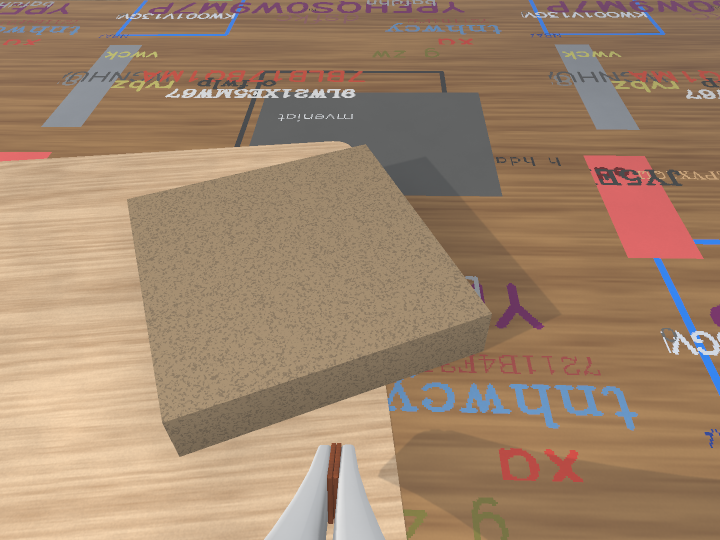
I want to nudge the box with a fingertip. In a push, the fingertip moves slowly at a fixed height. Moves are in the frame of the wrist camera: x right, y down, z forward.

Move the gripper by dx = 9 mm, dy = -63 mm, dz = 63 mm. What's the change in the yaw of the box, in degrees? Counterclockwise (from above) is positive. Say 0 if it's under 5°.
23
